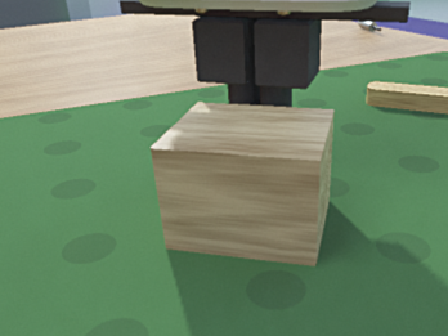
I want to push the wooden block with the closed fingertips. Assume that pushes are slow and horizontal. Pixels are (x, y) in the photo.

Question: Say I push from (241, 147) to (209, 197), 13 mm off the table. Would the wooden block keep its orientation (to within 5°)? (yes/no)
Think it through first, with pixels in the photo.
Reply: In the photo, it goes mostly down.
The center of mass is at (251, 177). Projected to the push's height, it's at (252, 196).
The push's line passes left of the center of mass.
Pushing down, left of the center of mass, turns it counterclockwise.
Answer: no
